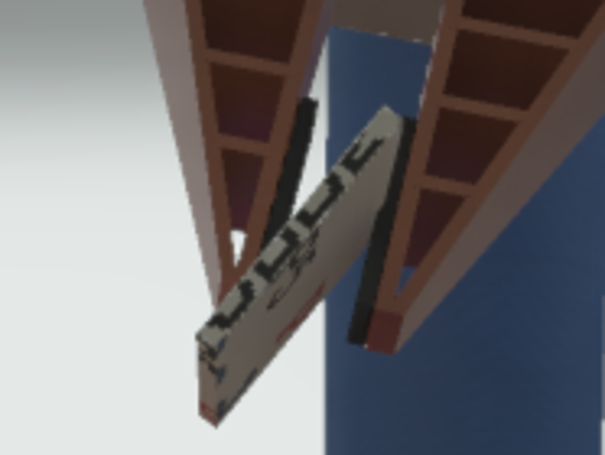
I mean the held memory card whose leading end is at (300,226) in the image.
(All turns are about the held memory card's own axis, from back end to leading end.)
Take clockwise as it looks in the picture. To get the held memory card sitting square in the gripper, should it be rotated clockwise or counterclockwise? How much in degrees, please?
26 deg counterclockwise
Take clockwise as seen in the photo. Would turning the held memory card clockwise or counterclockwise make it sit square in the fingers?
counterclockwise
